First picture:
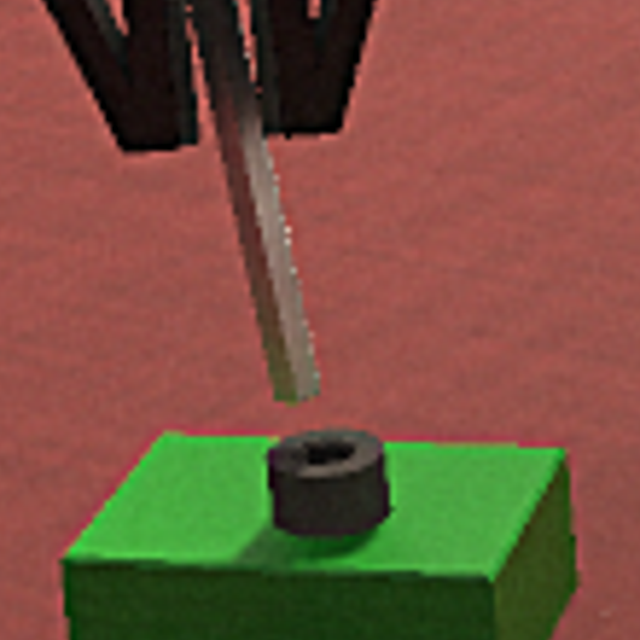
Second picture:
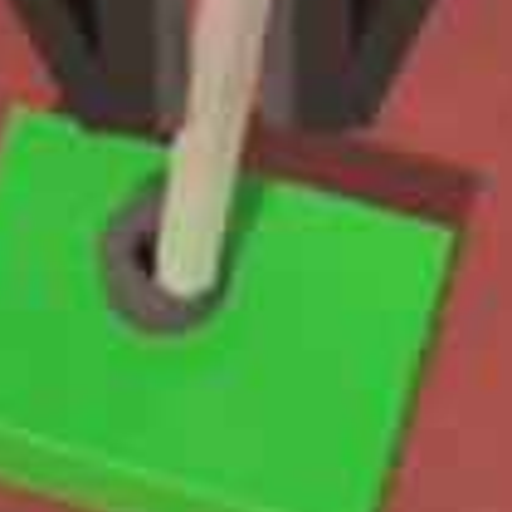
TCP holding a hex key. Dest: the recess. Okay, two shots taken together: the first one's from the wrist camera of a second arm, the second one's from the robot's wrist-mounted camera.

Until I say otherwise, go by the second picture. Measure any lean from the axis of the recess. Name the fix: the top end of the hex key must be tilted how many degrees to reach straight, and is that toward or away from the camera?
2 degrees toward the camera
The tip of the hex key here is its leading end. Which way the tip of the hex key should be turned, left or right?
It should be turned to the right.
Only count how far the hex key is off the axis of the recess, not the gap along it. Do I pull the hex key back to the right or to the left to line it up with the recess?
left
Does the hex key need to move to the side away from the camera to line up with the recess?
Yes
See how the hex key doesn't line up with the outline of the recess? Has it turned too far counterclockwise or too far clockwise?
counterclockwise
